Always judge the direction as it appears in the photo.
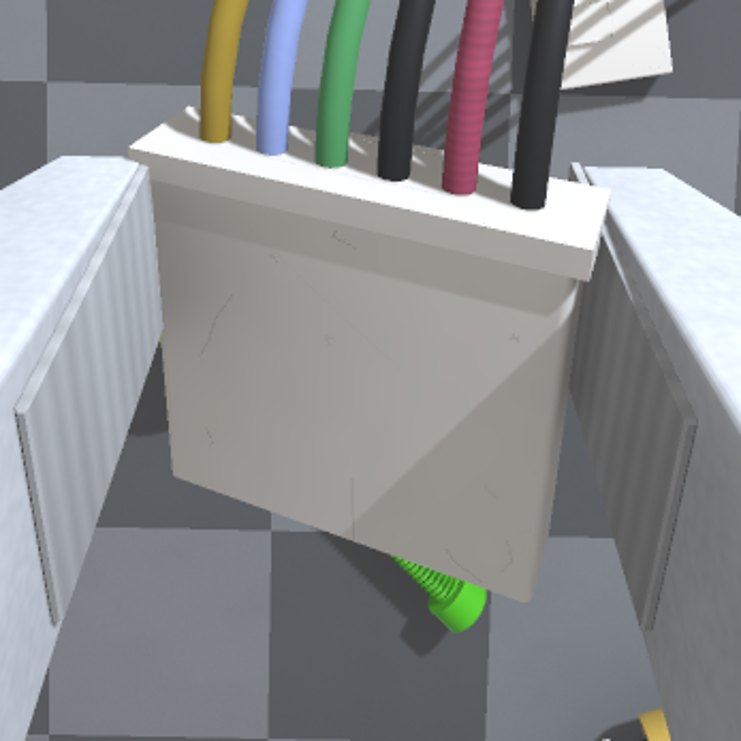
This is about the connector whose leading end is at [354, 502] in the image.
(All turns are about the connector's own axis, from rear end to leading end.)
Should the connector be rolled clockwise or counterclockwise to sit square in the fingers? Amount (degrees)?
Counterclockwise, 22°
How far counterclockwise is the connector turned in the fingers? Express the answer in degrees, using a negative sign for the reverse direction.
-22
